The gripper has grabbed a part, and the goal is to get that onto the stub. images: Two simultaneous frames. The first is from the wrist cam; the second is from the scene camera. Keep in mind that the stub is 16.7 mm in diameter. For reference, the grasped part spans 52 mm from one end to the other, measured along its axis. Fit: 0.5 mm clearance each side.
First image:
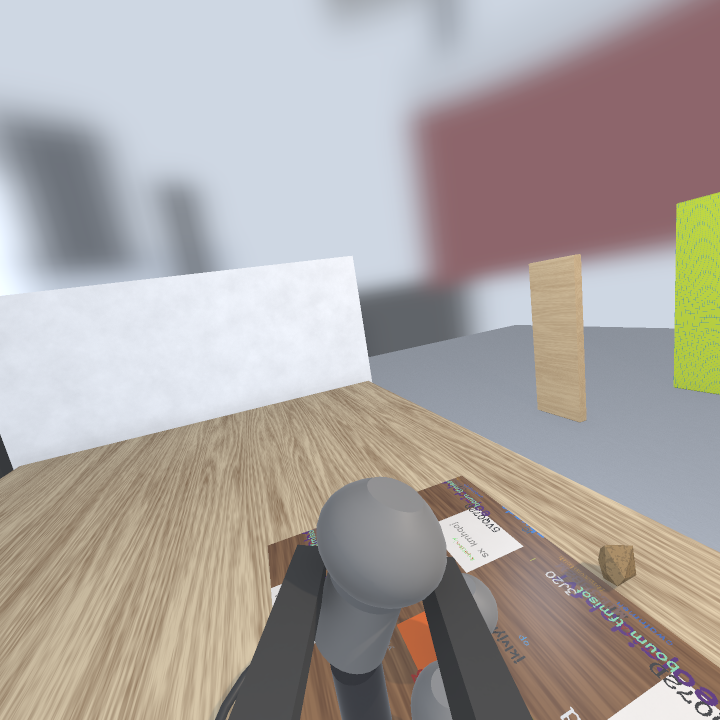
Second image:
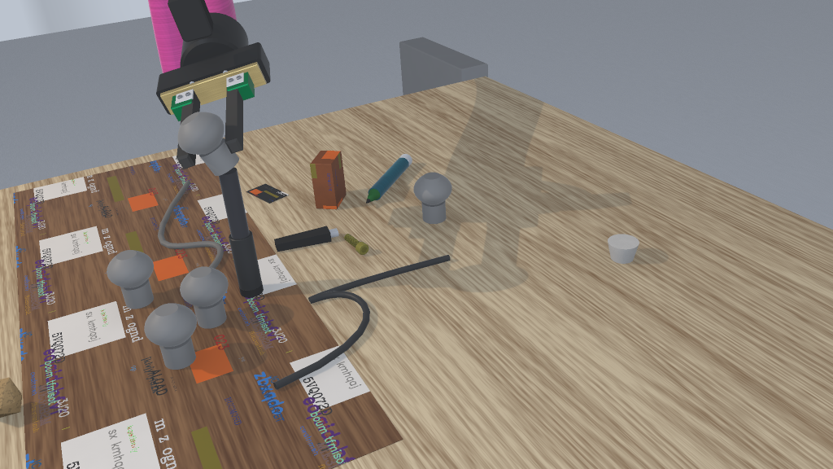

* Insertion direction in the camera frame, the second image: [0.06, 0.87, 0.49]
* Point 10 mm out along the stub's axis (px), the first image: (350, 631)
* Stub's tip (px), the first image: (355, 656)
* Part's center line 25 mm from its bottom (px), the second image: (209, 144)
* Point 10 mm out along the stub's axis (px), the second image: (225, 160)
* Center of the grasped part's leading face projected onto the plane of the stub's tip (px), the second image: (228, 172)
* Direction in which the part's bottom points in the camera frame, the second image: [0.47, 0.72, 0.51]
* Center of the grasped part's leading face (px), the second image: (227, 166)
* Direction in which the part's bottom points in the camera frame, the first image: [-0.28, 0.95, 0.14]
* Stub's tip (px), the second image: (227, 170)
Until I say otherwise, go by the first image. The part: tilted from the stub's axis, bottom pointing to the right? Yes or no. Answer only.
No
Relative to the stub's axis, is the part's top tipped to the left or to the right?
Right
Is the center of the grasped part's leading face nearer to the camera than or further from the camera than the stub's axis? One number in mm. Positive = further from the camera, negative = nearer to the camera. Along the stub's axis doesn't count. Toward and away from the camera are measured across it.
3.8
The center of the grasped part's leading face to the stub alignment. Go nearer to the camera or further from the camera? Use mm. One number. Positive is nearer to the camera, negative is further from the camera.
3.8
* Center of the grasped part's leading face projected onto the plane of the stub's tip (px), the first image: (352, 645)
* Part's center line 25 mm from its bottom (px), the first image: (370, 568)
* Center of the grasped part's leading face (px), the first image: (349, 631)
